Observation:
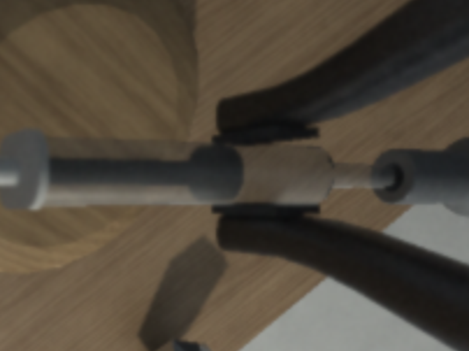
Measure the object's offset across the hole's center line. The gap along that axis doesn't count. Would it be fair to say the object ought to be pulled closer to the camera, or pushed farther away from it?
pushed

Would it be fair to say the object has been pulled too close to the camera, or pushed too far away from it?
pulled

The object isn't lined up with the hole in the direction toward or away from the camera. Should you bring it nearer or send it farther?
Farther
